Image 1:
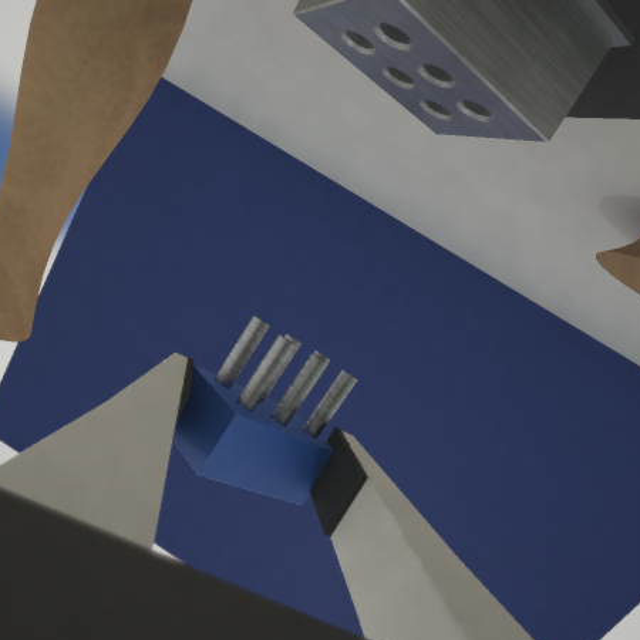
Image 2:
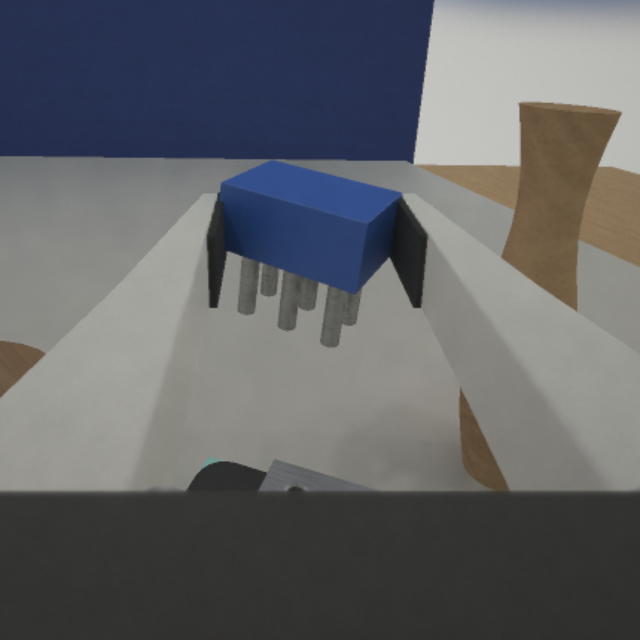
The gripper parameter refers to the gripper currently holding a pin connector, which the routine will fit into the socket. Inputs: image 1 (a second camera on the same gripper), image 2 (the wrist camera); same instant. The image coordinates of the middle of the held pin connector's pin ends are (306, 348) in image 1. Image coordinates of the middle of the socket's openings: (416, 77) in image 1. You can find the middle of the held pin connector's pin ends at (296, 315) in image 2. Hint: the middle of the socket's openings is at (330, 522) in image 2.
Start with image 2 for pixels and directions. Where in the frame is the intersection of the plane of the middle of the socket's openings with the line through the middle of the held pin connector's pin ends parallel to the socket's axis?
(287, 488)
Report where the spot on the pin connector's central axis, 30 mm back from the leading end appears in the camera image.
(310, 210)
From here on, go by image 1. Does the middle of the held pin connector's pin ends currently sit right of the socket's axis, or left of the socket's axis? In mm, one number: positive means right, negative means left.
9.0
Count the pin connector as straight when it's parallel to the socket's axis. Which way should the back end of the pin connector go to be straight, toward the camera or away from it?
Away from the camera, by 2°.
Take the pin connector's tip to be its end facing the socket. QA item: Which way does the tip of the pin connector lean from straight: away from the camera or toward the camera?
The tip leans 2° away from the camera.
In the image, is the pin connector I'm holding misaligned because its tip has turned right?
Yes
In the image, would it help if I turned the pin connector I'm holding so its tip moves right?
No
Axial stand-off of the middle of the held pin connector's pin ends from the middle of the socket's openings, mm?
58.5 mm
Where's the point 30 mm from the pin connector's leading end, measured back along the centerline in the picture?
(242, 444)
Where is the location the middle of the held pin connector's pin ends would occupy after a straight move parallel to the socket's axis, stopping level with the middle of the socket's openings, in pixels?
(442, 118)
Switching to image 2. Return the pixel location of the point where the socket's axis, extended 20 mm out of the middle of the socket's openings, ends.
(335, 465)
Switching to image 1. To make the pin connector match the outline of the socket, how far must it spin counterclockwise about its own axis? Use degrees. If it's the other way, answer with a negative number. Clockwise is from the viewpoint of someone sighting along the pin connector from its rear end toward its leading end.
8
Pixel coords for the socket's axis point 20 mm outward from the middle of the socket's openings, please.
(362, 173)
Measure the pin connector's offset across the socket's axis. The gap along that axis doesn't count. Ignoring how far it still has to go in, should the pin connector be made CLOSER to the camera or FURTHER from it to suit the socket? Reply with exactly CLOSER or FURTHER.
CLOSER
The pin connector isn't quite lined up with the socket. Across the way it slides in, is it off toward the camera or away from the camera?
away
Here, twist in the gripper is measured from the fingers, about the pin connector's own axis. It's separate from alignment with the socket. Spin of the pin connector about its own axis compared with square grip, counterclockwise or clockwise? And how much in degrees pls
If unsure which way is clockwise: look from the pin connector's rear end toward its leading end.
Clockwise, 29°
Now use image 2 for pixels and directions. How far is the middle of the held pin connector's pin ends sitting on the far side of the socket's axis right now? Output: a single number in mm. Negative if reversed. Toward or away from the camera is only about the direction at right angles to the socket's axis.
10.3
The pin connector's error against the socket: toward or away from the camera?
Away
